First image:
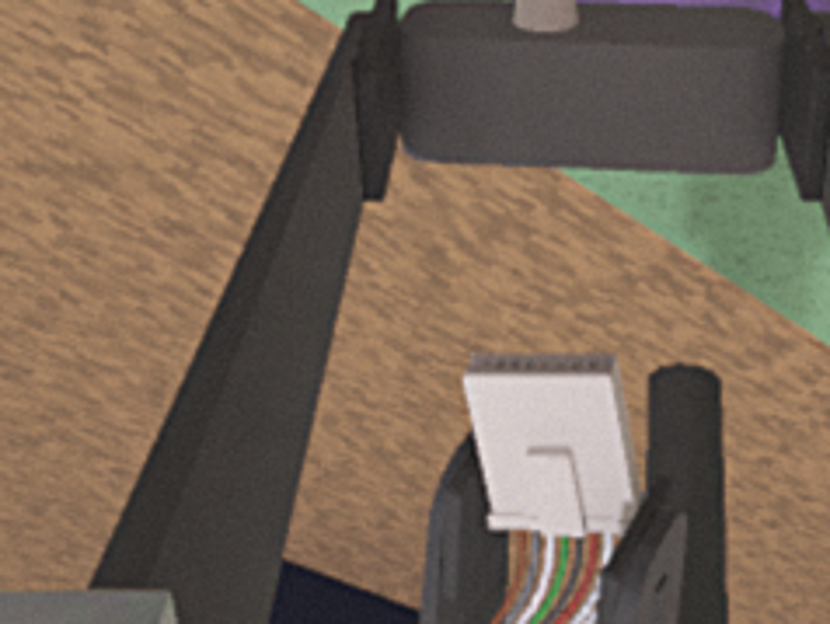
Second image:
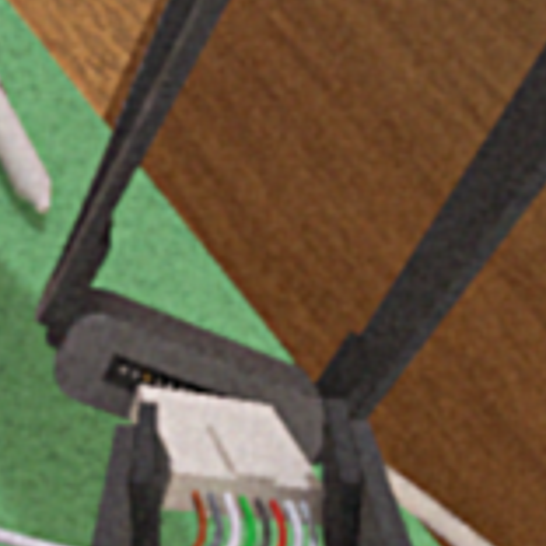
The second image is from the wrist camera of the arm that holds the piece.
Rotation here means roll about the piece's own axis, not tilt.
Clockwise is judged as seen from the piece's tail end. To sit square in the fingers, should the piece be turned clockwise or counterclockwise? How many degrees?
counterclockwise, 16.7°
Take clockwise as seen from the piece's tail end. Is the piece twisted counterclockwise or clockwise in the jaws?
clockwise
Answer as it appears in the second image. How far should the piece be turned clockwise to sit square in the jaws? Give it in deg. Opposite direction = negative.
-16.7
